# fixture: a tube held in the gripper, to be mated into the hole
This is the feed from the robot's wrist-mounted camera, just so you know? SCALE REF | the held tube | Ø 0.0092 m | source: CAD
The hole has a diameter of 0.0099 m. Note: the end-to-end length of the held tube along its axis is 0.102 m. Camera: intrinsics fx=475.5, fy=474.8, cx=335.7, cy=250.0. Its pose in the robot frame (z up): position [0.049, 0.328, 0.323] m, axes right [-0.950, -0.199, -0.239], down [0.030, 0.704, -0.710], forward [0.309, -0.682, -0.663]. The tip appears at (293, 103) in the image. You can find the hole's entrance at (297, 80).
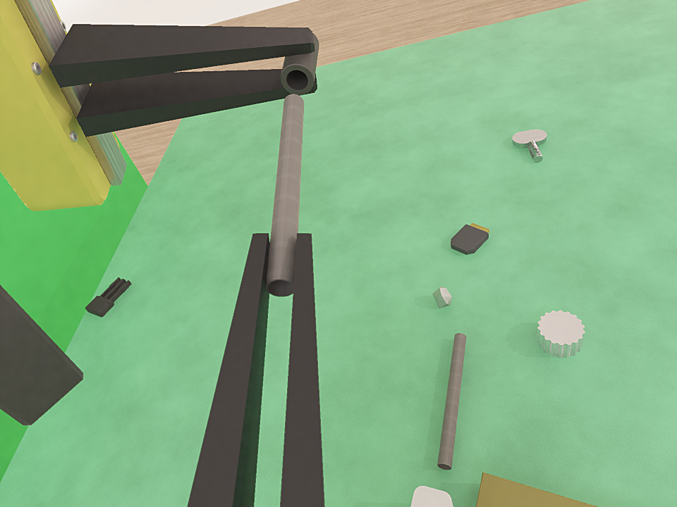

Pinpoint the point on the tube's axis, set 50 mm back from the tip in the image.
(288, 176)

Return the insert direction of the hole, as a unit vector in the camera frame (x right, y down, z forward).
[0.04, -0.75, 0.66]

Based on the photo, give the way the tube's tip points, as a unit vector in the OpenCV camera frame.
[-0.02, -0.76, 0.65]

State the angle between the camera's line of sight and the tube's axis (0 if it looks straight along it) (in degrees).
32°

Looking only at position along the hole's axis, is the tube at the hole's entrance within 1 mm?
no

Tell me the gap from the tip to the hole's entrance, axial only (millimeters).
12 mm

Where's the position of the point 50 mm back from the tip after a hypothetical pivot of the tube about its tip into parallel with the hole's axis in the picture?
(280, 176)

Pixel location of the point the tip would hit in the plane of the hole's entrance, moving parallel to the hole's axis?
(296, 89)

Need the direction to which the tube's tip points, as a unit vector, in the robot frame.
[0.20, -0.97, 0.11]

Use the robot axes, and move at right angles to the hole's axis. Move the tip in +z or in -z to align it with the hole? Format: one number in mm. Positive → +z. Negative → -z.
4

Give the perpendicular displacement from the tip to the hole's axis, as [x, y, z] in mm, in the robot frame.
[-1.7, 0.1, 4.2]

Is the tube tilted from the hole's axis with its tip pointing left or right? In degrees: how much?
left, 3°

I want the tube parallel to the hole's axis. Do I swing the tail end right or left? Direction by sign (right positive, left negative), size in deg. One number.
-3

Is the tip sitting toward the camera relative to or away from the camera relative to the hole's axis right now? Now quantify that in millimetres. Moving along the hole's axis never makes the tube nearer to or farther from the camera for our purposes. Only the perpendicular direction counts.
away, 5 mm
